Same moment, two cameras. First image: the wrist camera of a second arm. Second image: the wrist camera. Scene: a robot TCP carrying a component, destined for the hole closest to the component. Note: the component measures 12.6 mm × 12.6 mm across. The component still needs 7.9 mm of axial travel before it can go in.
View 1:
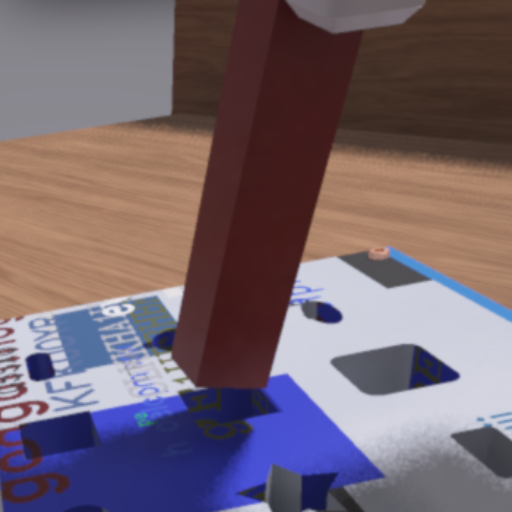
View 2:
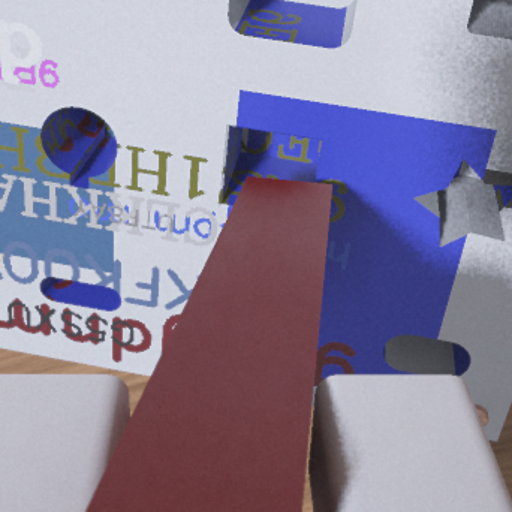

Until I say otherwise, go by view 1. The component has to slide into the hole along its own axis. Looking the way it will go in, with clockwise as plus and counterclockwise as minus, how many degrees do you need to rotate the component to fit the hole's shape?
+4°
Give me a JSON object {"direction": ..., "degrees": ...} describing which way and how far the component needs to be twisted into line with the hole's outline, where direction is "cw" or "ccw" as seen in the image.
{"direction": "cw", "degrees": 4}
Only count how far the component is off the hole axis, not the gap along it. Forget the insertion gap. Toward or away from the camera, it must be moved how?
Away from the camera
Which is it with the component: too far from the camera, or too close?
Too close to the camera, 4.6 mm.
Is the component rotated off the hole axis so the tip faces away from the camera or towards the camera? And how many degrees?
4° towards
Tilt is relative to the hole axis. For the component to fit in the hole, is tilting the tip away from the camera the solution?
Yes
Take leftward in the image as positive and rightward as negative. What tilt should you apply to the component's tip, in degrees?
-14°
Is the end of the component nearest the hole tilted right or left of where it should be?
left
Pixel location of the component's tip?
[217, 372]
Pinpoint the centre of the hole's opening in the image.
[227, 401]
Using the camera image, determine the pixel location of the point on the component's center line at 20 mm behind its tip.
[245, 251]
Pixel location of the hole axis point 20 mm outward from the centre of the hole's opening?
[224, 292]
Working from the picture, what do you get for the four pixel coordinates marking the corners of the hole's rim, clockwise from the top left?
[177, 391], [252, 377], [280, 410], [199, 426]
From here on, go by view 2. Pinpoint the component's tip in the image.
[286, 220]
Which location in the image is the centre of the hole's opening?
[269, 174]
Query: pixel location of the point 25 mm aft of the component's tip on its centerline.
[269, 287]
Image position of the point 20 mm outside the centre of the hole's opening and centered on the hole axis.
[250, 247]
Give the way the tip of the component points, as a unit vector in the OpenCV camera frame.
[0.12, -0.25, 0.96]
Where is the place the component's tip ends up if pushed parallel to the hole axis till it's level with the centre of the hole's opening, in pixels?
[292, 193]
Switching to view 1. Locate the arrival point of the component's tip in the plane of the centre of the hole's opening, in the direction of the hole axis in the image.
[218, 413]
